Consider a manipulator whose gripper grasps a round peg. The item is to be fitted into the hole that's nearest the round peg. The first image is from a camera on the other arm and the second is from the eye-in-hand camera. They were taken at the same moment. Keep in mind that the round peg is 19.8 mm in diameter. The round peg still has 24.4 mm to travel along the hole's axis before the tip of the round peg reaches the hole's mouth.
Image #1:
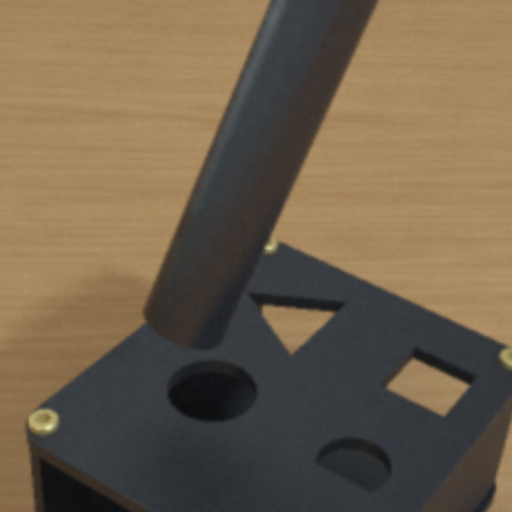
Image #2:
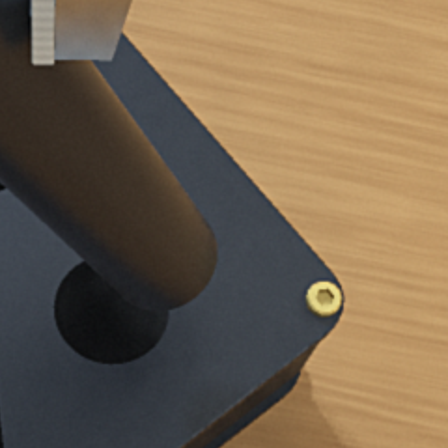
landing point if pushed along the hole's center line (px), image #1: (182, 399)
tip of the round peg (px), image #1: (183, 323)
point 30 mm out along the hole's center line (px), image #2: (119, 253)
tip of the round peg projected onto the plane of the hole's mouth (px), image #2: (152, 301)
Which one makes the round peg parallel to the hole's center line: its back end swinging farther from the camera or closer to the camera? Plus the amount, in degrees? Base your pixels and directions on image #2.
6 degrees farther
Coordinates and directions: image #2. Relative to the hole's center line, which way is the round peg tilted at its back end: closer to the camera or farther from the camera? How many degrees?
6 degrees closer
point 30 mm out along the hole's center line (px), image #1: (216, 294)
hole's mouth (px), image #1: (212, 390)
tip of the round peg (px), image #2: (162, 256)
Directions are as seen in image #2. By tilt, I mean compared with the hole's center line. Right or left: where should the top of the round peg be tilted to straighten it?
right
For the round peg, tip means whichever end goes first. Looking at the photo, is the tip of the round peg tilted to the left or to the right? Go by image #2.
To the right.
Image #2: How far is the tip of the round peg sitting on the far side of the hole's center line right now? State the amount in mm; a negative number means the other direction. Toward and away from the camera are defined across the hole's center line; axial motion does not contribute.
3
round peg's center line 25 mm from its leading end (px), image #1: (222, 233)
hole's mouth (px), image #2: (111, 308)
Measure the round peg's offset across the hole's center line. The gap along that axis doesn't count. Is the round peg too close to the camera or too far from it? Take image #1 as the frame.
Too close
